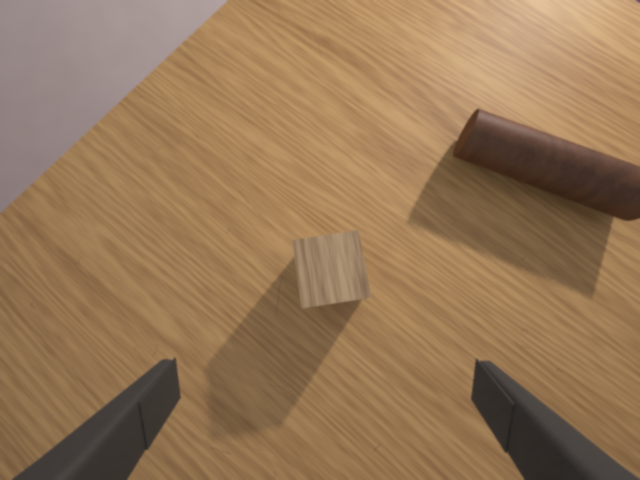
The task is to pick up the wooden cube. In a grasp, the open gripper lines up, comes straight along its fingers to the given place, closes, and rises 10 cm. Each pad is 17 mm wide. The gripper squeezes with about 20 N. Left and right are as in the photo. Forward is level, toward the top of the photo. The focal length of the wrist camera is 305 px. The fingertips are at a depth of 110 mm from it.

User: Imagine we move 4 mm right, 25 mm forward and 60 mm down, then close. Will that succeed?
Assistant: No.

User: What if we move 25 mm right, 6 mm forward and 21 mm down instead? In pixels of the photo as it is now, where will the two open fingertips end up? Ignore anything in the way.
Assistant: (260, 352) and (508, 352)

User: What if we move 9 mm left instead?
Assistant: (154, 377) and (448, 379)

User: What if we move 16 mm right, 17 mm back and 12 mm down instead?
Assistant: (229, 417) and (504, 419)

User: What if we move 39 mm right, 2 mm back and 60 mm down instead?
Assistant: (299, 356) and (492, 357)

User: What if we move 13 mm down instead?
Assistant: (193, 371) and (457, 372)

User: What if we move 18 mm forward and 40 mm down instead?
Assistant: (219, 322) and (431, 322)

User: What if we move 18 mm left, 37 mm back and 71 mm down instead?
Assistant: (200, 418) and (388, 419)

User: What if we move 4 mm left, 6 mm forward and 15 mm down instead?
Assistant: (187, 352) and (443, 353)
